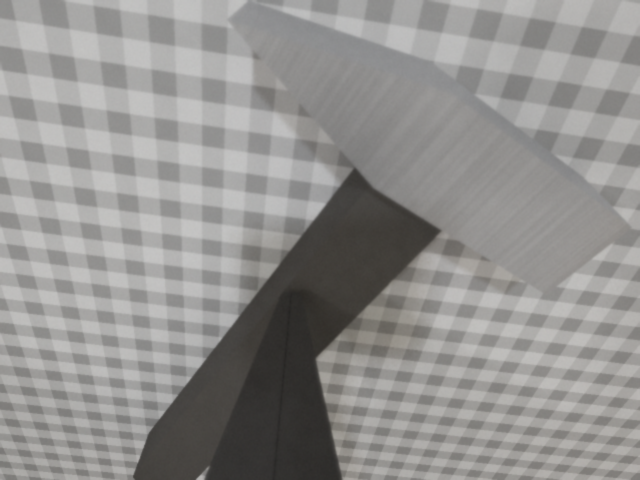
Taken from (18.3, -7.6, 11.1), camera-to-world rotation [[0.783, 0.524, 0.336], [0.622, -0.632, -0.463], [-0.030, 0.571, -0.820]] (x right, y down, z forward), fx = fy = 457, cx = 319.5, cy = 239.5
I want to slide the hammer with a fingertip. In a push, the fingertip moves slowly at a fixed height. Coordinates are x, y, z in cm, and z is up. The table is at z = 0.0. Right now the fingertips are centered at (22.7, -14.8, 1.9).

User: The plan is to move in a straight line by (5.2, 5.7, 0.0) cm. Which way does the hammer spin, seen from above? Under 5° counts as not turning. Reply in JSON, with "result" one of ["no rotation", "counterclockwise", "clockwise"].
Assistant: {"result": "counterclockwise"}
